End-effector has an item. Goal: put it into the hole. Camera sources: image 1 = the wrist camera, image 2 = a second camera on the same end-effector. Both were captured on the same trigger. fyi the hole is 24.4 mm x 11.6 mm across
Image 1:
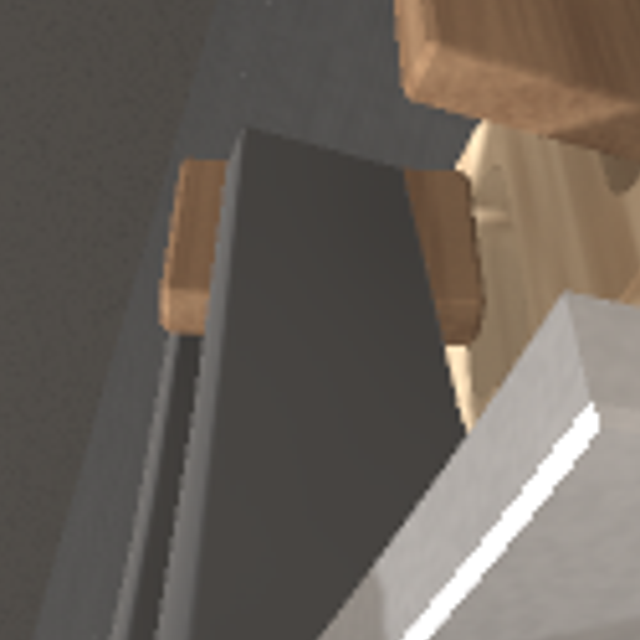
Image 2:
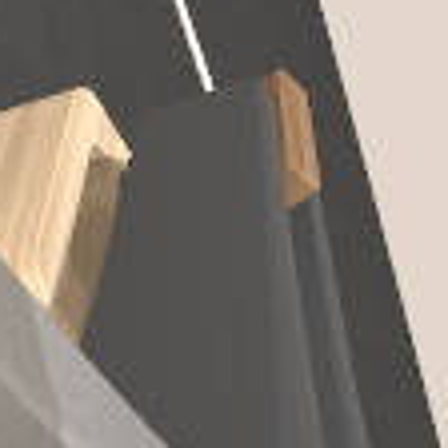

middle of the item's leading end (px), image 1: [474, 254]
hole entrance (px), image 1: [488, 277]
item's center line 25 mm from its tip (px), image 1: [204, 243]
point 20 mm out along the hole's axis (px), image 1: [287, 227]
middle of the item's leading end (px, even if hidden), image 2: [127, 232]
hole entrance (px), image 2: [101, 226]
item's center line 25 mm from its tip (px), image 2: [281, 137]
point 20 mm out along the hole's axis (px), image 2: [247, 185]
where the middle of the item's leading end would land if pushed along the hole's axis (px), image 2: [109, 237]
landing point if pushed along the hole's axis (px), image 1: [498, 260]
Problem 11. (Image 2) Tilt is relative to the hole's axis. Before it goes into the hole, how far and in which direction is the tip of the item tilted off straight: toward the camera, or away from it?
10.3° away from the camera
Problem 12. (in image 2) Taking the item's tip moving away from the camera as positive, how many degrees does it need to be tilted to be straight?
-10.3°
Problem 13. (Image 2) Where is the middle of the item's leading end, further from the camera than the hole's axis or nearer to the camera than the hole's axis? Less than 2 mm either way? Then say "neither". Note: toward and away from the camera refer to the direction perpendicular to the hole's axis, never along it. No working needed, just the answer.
neither
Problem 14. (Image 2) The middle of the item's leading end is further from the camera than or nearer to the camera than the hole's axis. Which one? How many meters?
further, 0.0015 m
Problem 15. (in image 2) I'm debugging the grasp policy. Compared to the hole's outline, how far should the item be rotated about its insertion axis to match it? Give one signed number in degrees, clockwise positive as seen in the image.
2.6°
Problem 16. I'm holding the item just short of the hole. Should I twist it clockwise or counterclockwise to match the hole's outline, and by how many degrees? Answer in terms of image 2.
Clockwise, 2.6 degrees.
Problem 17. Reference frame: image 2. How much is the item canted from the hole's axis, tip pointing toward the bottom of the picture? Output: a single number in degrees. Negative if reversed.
14.0
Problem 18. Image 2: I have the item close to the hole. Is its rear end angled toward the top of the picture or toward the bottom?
Top
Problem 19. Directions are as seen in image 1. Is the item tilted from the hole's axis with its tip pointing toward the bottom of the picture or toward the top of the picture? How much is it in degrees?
up, 11.9°
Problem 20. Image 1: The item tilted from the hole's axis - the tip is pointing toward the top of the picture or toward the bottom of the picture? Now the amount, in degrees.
up, 11.9°
